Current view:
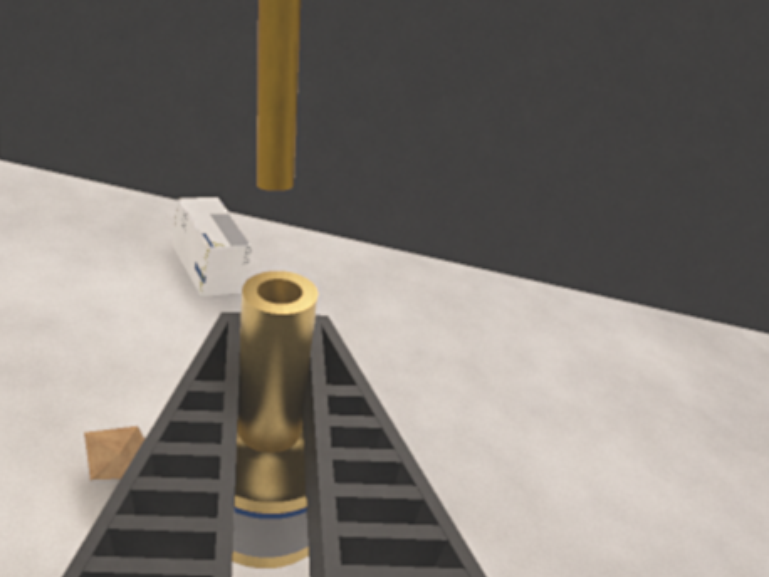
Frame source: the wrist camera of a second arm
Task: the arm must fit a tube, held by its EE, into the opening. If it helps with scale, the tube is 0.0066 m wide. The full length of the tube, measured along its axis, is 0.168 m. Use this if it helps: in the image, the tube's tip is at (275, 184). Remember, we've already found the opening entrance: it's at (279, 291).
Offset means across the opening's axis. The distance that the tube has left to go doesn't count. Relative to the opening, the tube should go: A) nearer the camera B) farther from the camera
A

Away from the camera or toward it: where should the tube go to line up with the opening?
Toward it

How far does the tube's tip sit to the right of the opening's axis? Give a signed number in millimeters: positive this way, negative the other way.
-2

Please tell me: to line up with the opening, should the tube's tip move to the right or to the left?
right

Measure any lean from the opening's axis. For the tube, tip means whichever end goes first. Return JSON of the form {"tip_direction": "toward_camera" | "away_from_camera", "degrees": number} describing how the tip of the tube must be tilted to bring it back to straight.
{"tip_direction": "away_from_camera", "degrees": 8.0}

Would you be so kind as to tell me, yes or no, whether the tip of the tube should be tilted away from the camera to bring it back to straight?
Yes

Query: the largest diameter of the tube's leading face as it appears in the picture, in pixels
37 px

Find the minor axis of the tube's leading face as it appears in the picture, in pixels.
11 px

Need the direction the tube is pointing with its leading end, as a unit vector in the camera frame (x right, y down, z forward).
[0.01, 0.83, 0.56]

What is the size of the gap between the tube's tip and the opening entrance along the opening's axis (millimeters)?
7 mm

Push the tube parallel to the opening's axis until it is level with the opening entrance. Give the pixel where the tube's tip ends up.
(273, 218)
